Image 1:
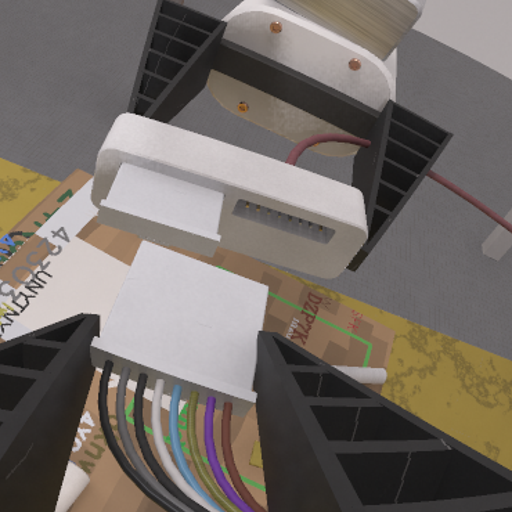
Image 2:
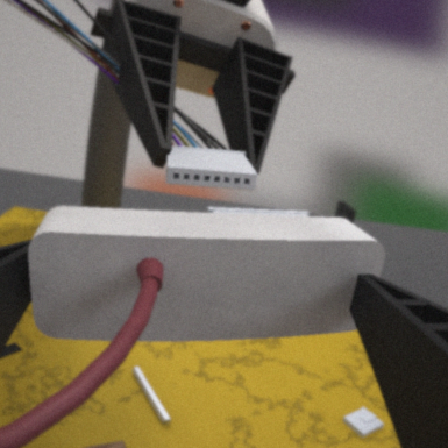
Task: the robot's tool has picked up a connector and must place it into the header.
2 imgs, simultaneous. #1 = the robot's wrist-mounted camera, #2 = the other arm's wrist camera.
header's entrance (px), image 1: [284, 222]
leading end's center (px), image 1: [202, 271]
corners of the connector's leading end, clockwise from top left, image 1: [142, 238], [269, 285], [259, 302], [137, 256]
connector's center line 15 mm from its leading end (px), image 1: [186, 328]
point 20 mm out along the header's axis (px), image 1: [281, 281]
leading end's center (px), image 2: [212, 178]
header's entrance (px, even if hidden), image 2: [146, 238]
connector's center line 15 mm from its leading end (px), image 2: [207, 165]
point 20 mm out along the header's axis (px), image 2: [143, 211]
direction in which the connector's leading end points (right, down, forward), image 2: [0.16, 0.31, -0.94]
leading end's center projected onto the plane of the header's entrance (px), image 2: [236, 210]
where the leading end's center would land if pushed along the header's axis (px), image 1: [220, 177]
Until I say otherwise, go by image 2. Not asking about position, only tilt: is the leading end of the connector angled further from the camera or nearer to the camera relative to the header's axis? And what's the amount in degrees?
1° further
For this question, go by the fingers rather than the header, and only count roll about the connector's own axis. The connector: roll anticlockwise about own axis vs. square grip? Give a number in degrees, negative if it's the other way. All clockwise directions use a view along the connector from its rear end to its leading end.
-11
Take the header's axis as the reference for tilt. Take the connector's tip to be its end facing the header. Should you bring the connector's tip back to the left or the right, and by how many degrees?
The right, 6°
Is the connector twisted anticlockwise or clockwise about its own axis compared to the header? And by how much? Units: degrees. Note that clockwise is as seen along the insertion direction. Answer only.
0°
